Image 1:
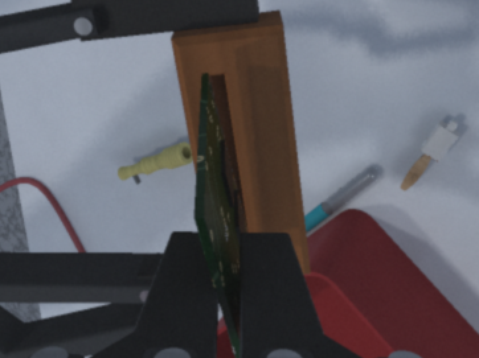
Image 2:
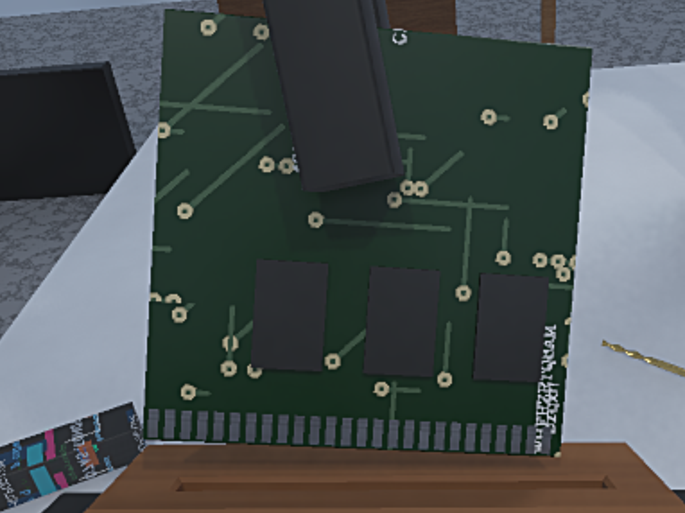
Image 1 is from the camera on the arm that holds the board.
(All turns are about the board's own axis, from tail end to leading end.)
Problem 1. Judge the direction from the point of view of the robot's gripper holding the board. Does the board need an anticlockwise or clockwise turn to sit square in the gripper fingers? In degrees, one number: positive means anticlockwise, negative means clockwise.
-13
